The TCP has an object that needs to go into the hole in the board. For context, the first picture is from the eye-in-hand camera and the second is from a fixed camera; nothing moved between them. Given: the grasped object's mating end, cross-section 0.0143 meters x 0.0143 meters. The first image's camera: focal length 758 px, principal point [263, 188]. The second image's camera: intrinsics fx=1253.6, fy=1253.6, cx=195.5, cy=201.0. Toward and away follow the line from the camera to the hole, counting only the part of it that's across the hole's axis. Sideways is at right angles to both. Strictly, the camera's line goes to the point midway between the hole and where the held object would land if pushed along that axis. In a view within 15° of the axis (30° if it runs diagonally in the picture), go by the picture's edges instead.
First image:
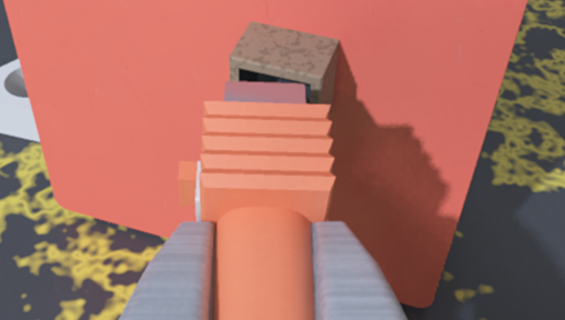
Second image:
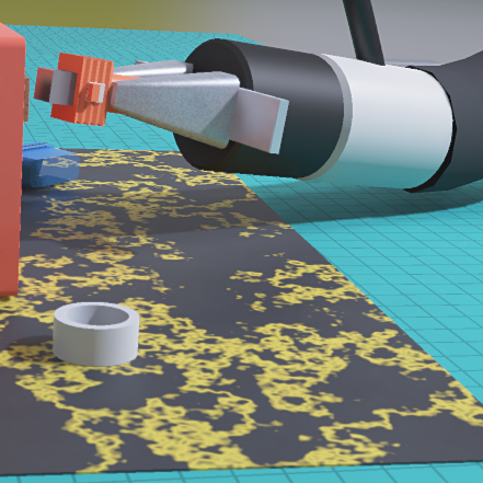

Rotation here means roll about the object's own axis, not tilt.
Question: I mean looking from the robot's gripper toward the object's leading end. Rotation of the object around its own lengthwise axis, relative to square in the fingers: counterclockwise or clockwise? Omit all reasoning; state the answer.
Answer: Clockwise
